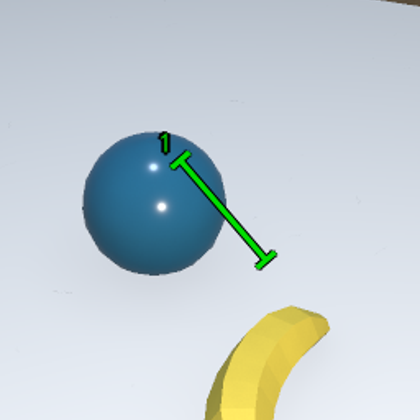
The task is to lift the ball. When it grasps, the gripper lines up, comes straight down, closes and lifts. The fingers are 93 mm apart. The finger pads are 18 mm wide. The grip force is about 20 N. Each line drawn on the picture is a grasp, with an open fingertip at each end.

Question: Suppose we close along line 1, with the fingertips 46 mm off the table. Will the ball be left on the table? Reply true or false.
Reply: true
